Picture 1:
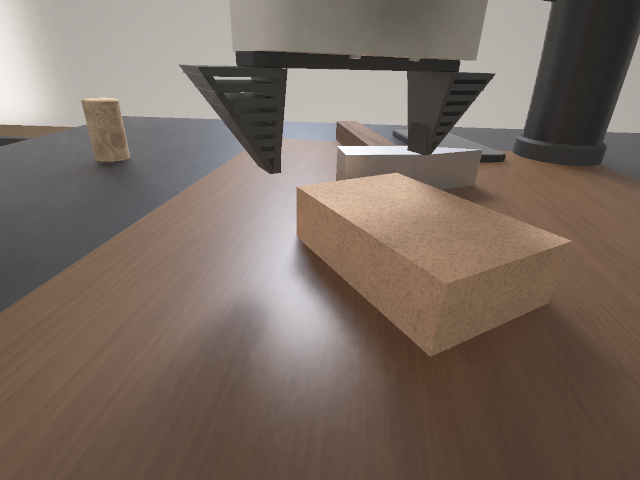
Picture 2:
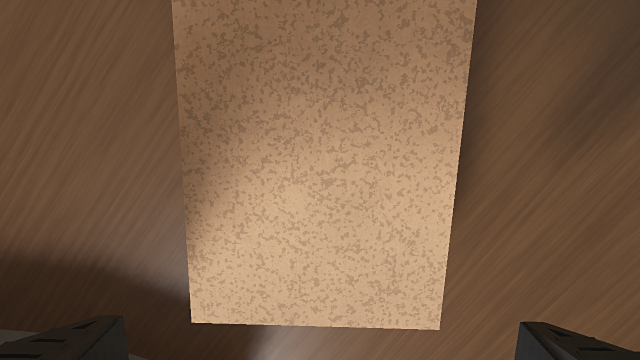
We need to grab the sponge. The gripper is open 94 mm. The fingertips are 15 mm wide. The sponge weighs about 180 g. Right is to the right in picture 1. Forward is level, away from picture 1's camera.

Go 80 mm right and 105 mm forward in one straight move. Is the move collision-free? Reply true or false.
true
